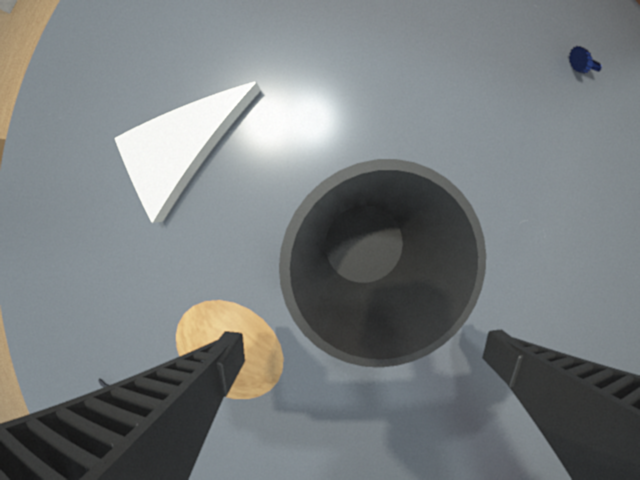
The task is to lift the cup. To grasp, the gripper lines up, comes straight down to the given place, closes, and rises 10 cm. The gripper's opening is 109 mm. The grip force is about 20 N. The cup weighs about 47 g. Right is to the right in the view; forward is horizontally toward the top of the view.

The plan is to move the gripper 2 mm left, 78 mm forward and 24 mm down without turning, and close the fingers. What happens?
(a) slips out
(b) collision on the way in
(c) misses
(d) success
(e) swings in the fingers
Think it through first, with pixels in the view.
Open fingertips: (249, 167) and (471, 176)
Their height above the table: 29 mm
Way in: clear.
The fingers overlap it by 41 mm from their tips.
They meet a corner or a slope.
That's too steep for friction to hold.
Answer: a

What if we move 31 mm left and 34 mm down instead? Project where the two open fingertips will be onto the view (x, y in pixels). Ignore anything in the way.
(210, 314) and (406, 322)

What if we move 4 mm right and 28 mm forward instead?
(248, 287) and (501, 288)

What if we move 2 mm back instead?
(245, 352) and (483, 349)

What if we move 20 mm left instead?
(203, 343) and (447, 349)

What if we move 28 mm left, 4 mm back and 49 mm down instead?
(224, 312) and (403, 318)

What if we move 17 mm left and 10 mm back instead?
(211, 363) and (449, 368)

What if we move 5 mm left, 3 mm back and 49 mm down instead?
(260, 313) and (438, 315)
